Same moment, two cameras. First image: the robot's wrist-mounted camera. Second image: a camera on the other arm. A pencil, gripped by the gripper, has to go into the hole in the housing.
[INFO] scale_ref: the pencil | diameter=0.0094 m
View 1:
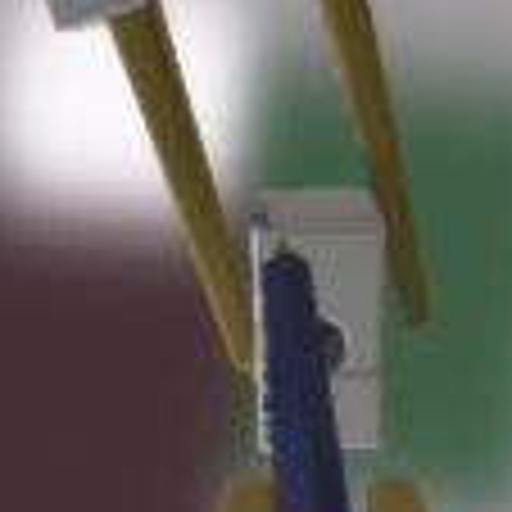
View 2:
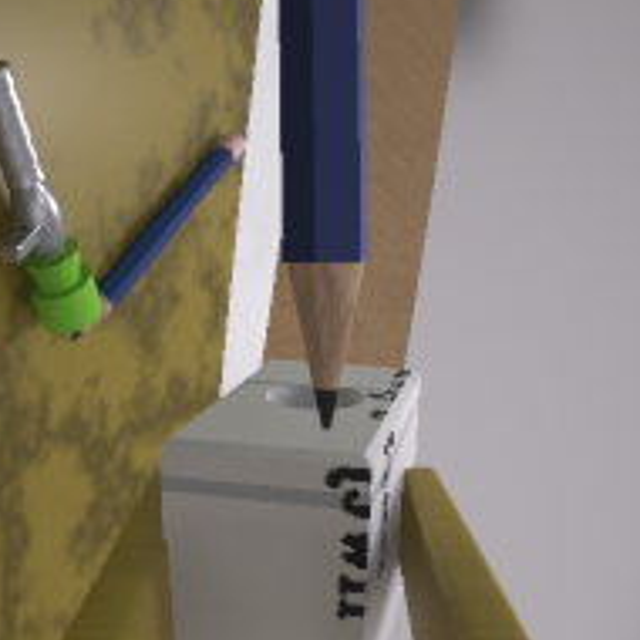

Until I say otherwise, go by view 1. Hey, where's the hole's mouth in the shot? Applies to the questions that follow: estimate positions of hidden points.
(316, 348)

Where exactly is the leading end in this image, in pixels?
(281, 240)

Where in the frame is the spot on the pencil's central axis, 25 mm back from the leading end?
(287, 292)

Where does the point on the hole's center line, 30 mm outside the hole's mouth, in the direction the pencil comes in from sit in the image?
(319, 408)

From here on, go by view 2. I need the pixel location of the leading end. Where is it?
(326, 428)

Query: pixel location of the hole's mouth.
(315, 396)

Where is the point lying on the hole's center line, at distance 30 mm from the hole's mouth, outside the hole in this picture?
(319, 163)

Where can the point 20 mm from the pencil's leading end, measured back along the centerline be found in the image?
(325, 239)

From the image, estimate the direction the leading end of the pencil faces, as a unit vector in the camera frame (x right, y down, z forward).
[0.01, 0.95, 0.30]

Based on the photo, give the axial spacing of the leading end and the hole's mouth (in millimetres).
2

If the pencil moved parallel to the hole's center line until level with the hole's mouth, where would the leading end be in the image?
(325, 448)

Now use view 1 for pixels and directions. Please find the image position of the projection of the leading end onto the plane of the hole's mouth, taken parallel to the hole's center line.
(281, 237)

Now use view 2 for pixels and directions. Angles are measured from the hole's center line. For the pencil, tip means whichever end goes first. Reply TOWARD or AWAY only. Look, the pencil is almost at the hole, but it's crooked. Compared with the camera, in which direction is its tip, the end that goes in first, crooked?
TOWARD

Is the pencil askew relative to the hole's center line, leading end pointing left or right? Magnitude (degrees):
1.4 deg right

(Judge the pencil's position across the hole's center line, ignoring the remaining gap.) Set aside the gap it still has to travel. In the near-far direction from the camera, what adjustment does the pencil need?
Move it farther from the camera.

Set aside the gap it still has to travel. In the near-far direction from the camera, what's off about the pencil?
It's too near the camera.

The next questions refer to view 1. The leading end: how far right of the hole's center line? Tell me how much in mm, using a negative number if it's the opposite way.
-6

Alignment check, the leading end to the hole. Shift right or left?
right
